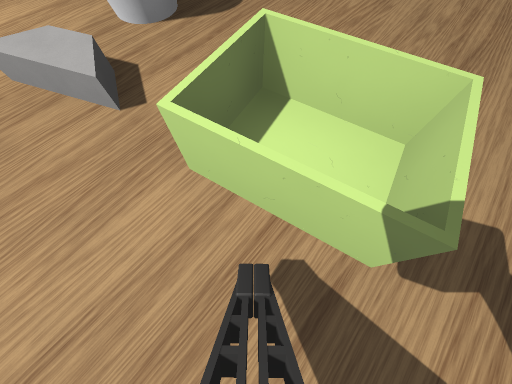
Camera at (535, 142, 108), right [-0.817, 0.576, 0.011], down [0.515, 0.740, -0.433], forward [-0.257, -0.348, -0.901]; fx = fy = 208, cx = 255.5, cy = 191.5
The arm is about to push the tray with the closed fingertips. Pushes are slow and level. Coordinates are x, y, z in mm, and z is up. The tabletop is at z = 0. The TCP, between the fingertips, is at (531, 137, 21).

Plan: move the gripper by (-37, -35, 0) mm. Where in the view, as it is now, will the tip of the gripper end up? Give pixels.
(275, 166)

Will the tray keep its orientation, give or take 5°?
No
